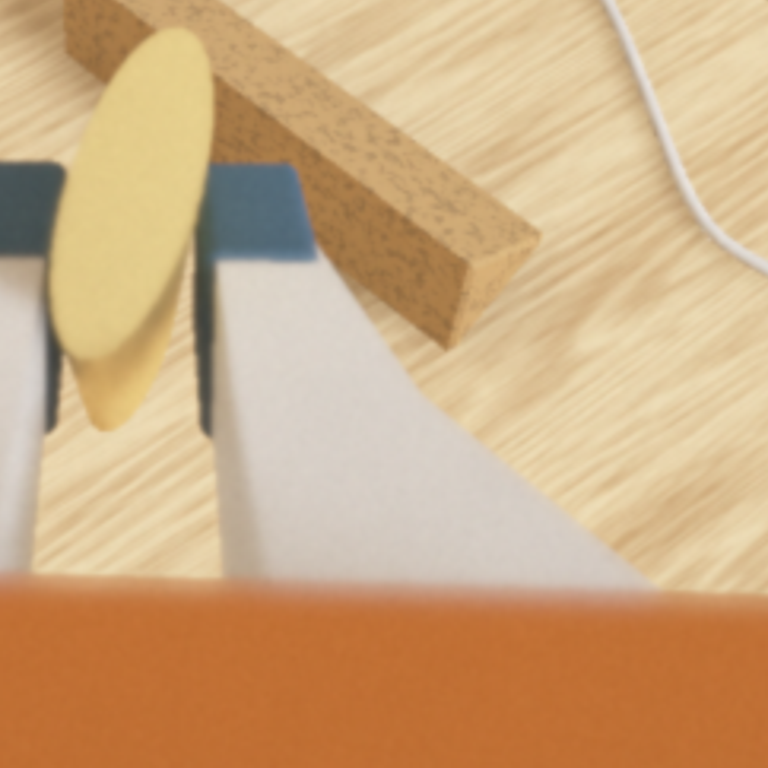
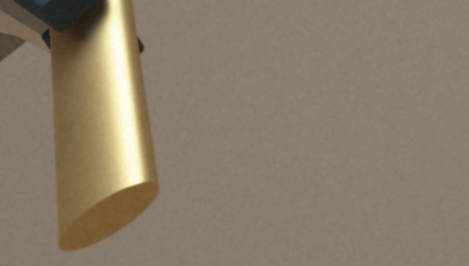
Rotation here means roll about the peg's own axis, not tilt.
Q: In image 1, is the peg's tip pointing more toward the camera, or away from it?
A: Away
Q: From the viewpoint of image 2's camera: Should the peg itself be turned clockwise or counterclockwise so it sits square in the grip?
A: Clockwise
